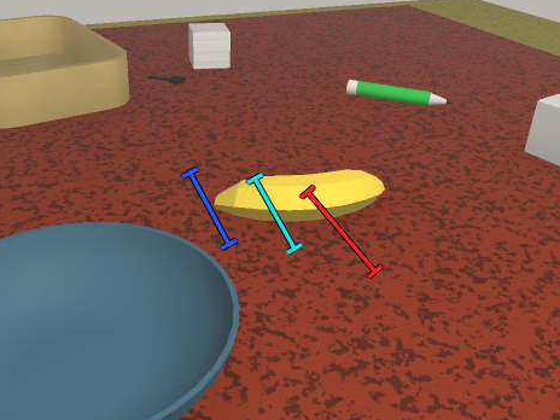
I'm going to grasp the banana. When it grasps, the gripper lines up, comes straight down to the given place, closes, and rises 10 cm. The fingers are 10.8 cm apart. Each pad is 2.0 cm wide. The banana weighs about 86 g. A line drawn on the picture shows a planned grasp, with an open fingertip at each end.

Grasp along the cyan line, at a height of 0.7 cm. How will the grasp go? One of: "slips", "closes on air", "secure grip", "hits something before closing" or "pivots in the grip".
secure grip
